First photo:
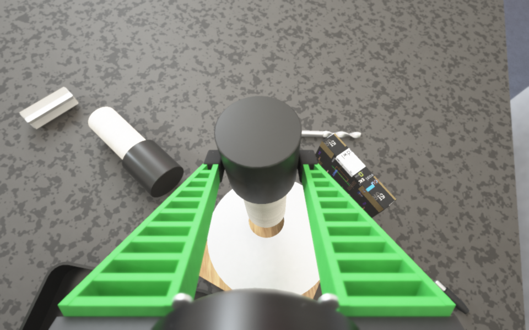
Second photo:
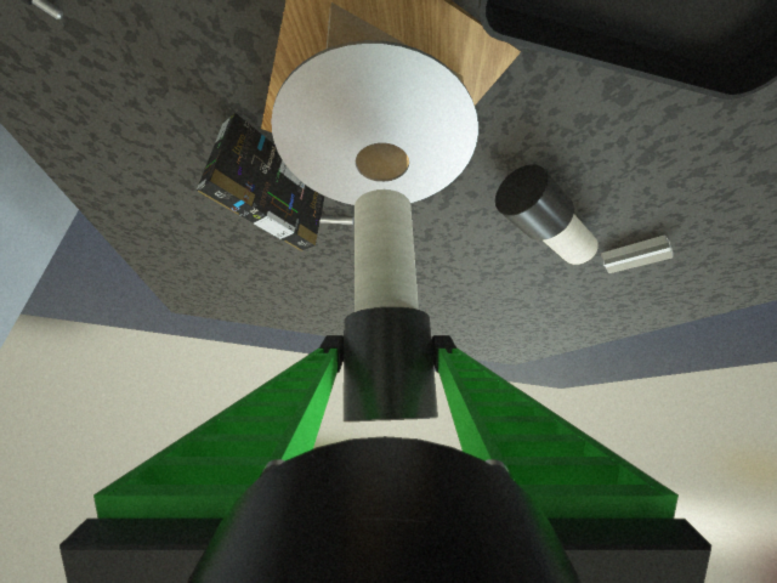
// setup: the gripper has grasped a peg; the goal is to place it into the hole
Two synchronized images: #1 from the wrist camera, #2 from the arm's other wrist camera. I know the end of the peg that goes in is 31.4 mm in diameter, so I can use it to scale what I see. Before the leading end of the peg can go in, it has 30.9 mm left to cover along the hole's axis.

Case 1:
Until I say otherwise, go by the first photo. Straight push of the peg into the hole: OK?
Yes. It's lined up and straight, so guide it straight in.
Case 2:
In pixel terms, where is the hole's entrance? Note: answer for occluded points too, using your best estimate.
(266, 220)
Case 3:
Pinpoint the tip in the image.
(266, 208)
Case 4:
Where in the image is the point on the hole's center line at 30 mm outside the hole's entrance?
(266, 208)
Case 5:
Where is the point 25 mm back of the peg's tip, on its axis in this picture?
(264, 197)
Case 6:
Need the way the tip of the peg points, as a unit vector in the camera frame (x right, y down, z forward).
[0.04, 0.47, 0.88]
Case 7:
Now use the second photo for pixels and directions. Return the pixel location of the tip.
(382, 207)
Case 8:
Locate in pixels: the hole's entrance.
(382, 163)
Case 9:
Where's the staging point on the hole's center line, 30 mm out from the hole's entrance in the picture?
(382, 206)
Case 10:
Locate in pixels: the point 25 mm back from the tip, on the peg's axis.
(384, 246)
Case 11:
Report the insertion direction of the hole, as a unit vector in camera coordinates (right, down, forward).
[-0.01, -0.93, 0.37]
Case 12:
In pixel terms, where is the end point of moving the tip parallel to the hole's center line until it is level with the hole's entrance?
(382, 163)
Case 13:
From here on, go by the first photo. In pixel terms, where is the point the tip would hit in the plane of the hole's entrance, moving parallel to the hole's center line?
(266, 220)
